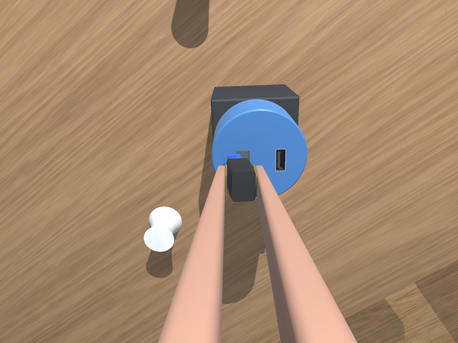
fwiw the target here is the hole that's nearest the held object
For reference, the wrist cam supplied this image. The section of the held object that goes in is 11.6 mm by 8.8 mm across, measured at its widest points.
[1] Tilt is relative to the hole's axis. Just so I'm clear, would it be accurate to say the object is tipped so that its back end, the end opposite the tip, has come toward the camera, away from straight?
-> Yes
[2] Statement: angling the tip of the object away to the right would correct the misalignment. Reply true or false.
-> true
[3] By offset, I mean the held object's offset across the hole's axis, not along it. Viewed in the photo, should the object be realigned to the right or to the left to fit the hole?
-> Right
